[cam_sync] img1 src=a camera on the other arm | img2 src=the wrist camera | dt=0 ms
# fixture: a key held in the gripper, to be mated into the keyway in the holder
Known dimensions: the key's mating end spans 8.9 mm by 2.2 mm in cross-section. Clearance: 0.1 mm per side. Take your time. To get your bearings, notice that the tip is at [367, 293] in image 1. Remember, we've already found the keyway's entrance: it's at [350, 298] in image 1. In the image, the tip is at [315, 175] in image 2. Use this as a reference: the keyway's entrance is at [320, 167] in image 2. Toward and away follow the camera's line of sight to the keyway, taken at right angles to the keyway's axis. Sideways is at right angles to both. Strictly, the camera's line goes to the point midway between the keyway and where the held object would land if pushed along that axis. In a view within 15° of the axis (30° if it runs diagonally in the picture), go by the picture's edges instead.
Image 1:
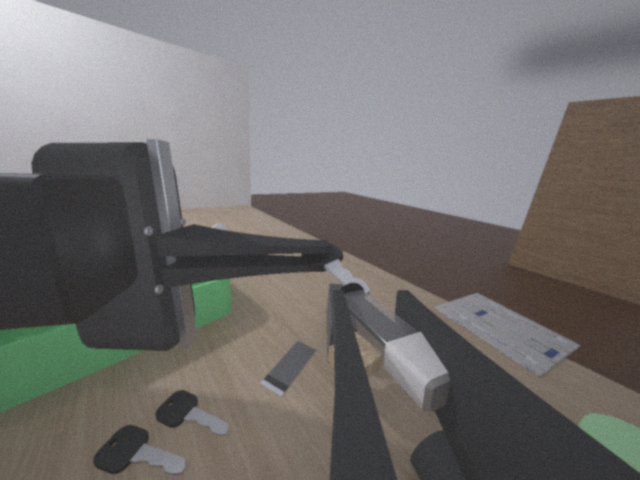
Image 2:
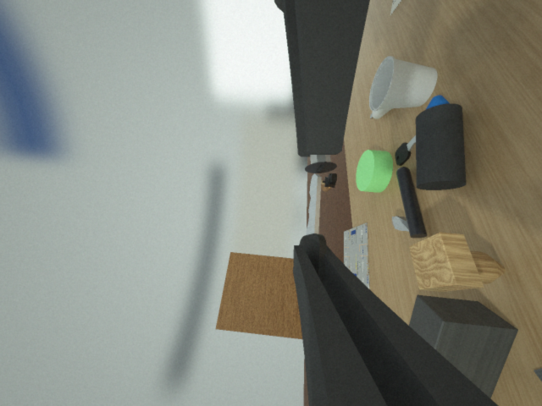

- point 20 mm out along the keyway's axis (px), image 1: [330, 281]
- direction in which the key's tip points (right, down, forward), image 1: [0.47, 0.34, -0.81]
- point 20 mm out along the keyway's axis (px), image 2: [323, 209]
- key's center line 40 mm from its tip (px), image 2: [310, 253]
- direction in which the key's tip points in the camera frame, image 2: [0.12, -0.95, 0.30]
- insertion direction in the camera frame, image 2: [-0.02, -0.98, 0.20]
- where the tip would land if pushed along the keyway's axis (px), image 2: [315, 174]
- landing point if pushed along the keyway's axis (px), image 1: [368, 294]
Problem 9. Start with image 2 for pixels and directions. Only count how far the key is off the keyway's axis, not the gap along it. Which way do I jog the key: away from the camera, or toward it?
toward
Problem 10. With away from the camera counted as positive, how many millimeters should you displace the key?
-8.7 mm
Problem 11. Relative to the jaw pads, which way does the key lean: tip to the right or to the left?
right
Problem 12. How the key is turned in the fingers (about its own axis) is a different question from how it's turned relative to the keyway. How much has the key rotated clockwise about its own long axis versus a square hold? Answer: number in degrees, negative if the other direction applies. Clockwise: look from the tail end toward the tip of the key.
15
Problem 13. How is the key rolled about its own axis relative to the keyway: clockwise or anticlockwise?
clockwise
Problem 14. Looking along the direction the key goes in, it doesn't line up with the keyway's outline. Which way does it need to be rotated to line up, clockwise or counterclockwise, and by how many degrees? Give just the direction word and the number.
counterclockwise 15
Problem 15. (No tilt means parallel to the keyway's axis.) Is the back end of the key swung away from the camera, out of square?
No
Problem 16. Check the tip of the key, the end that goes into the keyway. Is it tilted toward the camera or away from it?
Away from it
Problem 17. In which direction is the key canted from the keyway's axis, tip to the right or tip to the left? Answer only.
right
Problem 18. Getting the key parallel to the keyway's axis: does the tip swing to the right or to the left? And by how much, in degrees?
left, 6°
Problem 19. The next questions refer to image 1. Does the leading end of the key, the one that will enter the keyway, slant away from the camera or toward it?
away
